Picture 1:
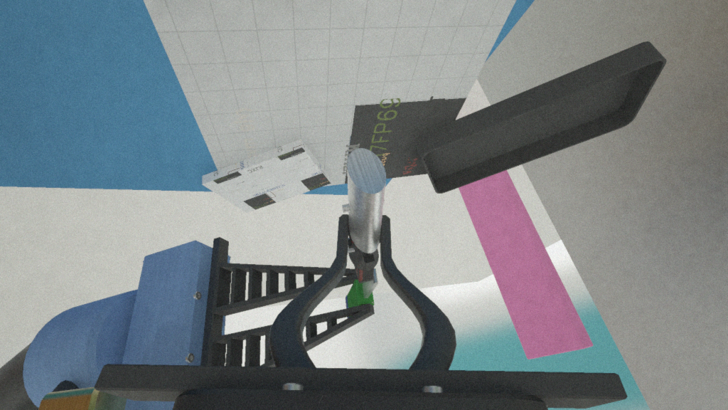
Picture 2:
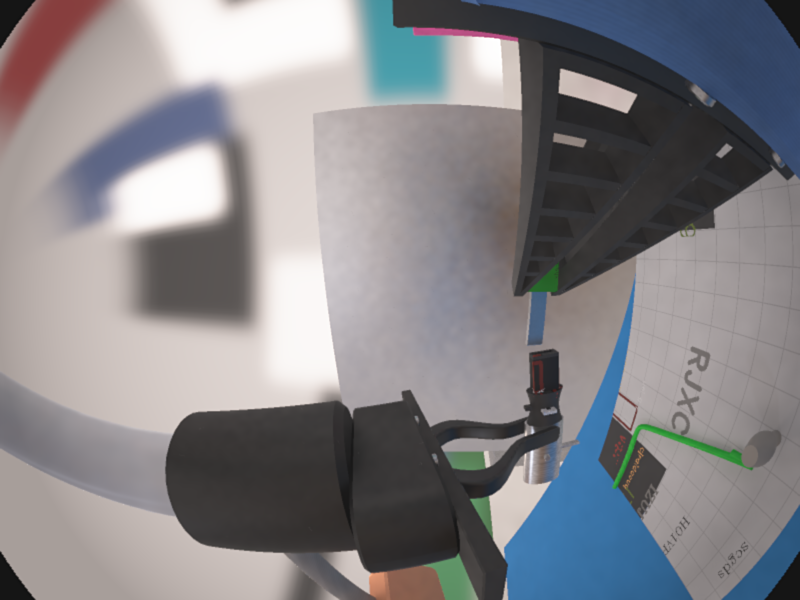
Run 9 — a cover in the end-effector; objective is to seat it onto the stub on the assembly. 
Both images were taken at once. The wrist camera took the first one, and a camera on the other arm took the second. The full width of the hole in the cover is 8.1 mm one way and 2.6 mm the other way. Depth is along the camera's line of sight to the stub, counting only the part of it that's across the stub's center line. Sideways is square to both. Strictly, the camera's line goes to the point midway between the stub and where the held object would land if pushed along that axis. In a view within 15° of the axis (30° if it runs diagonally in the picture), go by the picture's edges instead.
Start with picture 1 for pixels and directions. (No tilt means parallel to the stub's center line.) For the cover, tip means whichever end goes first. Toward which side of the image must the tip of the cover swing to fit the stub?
Left

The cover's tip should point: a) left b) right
a

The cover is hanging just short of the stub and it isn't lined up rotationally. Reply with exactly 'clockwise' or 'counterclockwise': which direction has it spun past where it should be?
counterclockwise

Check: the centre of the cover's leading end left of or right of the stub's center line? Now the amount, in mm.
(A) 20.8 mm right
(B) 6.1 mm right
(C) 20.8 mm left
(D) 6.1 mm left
D

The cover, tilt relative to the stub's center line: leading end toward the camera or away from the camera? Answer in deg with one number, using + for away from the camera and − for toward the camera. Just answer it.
-0.1

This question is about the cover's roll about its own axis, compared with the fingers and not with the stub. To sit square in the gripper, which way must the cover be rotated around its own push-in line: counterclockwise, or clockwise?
It must be rotated clockwise, by 15.7 degrees.

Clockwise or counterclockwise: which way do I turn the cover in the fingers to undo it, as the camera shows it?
clockwise
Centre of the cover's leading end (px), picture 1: (362, 270)
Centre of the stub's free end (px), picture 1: (375, 275)
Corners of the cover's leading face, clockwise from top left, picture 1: (352, 260), (366, 257), (373, 280), (359, 283)
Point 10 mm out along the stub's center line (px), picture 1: (380, 267)
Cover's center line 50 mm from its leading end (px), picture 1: (365, 203)
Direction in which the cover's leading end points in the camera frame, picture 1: [-0.02, 0.60, 0.80]
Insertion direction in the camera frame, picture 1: [-0.19, 0.51, 0.84]
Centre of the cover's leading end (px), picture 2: (543, 352)
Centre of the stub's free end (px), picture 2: (533, 344)
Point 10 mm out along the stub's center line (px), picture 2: (531, 365)
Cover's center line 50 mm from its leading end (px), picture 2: (543, 450)
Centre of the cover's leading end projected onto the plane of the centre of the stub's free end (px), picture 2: (544, 349)
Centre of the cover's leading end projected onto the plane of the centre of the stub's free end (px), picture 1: (362, 271)

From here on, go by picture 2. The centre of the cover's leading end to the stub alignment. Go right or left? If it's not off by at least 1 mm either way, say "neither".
Left

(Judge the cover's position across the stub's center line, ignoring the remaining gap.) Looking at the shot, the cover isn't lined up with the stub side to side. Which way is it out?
Right
